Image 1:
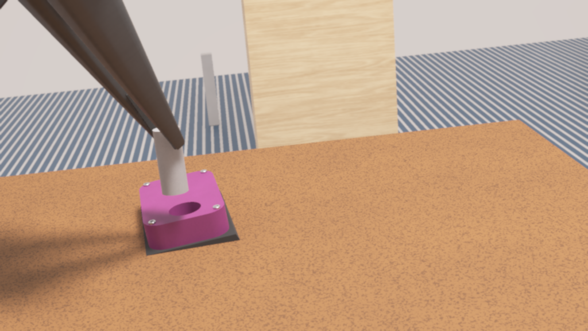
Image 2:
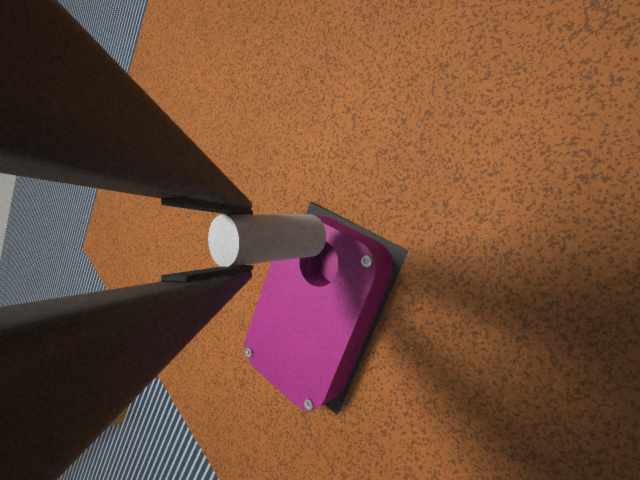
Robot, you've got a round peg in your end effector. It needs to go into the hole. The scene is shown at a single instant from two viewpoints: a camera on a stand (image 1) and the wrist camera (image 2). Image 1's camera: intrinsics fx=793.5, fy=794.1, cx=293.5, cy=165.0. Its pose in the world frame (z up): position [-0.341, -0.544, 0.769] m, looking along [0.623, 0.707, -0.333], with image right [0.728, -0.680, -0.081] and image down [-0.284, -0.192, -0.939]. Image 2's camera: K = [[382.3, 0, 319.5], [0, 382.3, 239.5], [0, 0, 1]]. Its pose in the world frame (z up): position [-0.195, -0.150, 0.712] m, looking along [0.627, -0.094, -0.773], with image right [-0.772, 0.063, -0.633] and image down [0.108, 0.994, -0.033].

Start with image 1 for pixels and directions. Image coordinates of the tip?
(175, 191)
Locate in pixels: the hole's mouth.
(184, 208)
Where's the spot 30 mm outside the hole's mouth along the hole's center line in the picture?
(174, 163)
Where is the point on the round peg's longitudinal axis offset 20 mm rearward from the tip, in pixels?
(170, 159)
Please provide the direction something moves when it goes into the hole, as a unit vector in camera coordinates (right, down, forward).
[0.16, 0.92, 0.35]
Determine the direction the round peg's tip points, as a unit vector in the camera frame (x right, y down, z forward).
[0.10, 0.96, 0.25]
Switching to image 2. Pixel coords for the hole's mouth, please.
(318, 263)
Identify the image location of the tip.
(310, 235)
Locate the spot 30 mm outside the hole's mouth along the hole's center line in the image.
(270, 267)
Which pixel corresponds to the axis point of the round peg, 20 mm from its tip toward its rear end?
(269, 238)
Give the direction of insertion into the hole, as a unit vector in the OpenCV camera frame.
[0.57, 0.00, 0.82]
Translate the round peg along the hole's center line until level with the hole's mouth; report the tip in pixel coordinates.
(335, 236)
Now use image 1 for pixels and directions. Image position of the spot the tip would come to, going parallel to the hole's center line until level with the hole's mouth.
(181, 218)
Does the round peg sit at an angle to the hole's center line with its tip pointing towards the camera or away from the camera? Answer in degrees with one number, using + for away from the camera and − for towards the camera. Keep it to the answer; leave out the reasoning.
-5
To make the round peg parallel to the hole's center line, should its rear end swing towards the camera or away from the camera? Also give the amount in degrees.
5° towards
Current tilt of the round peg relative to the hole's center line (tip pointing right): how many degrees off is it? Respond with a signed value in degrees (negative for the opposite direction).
-4
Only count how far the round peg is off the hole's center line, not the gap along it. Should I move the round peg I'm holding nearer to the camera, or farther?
I should move it farther.
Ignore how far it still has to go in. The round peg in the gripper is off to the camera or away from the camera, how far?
To the camera, 14.1 mm.
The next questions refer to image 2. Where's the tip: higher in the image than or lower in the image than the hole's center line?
Higher
